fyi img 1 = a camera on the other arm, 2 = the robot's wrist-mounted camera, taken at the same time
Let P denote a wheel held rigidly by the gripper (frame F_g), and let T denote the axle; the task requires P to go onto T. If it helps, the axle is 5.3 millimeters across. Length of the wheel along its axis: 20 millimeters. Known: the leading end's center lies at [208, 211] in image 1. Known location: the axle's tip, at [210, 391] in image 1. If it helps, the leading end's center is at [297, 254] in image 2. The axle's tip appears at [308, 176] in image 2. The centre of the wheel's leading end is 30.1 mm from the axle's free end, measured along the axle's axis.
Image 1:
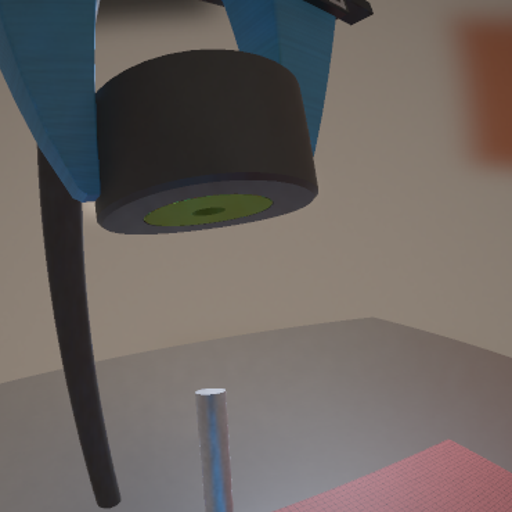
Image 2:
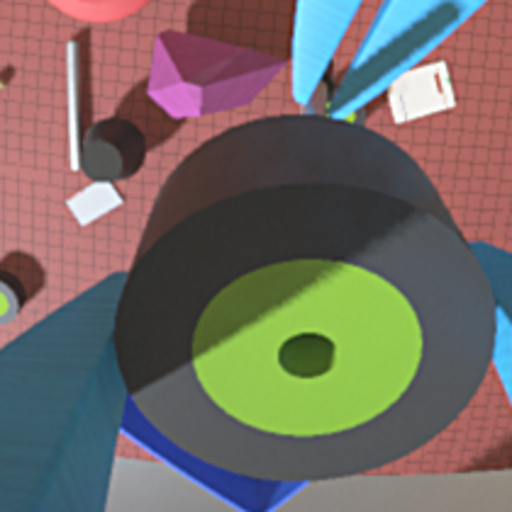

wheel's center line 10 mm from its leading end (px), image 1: [200, 156]
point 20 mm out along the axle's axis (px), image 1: [202, 273]
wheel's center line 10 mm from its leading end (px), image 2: [302, 299]
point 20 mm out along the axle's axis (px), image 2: [304, 233]
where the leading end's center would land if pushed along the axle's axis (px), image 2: [305, 162]
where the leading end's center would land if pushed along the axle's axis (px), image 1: [219, 392]
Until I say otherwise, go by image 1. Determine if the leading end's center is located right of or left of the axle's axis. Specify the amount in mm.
right, 2 mm
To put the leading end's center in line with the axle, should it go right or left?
left
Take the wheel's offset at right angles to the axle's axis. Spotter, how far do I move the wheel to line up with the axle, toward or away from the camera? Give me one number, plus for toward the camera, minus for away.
-2 mm
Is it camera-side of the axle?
Yes.
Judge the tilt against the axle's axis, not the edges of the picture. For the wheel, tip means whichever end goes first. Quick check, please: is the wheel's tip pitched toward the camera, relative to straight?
No
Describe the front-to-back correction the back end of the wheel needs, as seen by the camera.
Leaning away from the camera
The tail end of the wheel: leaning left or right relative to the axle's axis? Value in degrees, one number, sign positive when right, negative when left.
-4
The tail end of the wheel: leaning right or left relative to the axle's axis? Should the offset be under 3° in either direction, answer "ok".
left
